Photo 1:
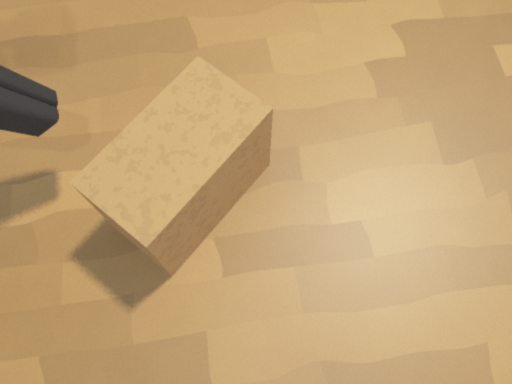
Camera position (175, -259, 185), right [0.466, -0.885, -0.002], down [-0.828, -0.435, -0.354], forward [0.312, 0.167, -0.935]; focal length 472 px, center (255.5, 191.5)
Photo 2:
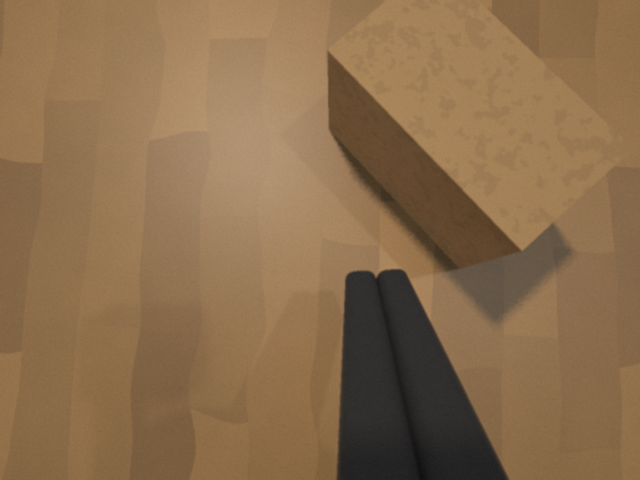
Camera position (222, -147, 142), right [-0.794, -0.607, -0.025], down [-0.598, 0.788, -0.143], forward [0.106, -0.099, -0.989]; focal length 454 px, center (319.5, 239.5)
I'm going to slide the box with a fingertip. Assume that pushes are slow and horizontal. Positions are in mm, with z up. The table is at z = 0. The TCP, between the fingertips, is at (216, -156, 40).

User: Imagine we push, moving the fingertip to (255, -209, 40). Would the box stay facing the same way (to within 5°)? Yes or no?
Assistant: No

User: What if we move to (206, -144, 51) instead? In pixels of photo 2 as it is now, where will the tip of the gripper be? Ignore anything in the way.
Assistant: (385, 370)

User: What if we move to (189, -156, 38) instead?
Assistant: (473, 367)

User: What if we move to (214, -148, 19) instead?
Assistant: (356, 321)
